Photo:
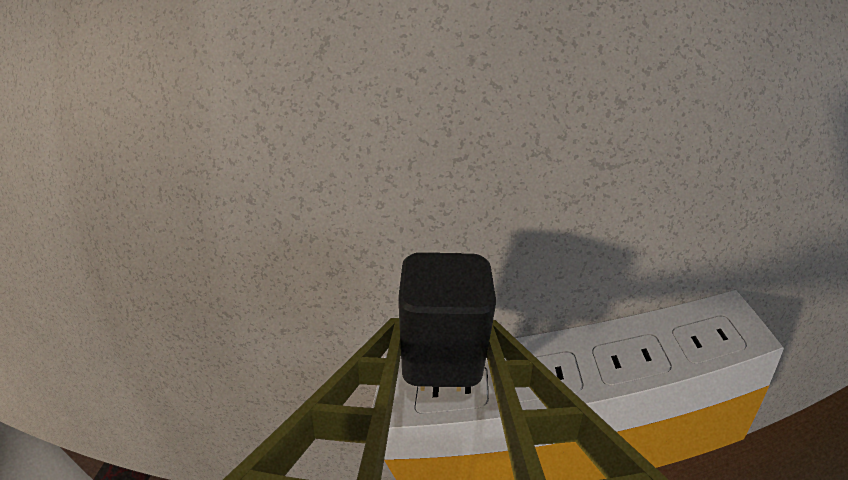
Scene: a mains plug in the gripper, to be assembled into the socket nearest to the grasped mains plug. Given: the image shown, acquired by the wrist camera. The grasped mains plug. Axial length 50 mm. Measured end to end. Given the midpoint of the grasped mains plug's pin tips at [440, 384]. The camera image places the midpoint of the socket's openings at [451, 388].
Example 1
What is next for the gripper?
Tilt the mains plug's rear end 12.4° left and 11.5° to the far side, pivoting on its tip. Turn it 2.5° clockwise, as seen from its rear end. Shift the mains plug 3.5 mm right and 6.1 mm to the far side. Then guide it straight in.
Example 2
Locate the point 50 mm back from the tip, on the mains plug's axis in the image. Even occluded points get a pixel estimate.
[447, 279]
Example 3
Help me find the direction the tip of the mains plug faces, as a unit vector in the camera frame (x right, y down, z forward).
[-0.01, 0.82, 0.57]
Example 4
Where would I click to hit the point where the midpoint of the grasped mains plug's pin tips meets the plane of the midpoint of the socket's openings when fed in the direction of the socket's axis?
[446, 402]
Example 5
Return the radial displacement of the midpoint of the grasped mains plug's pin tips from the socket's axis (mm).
7.1 mm
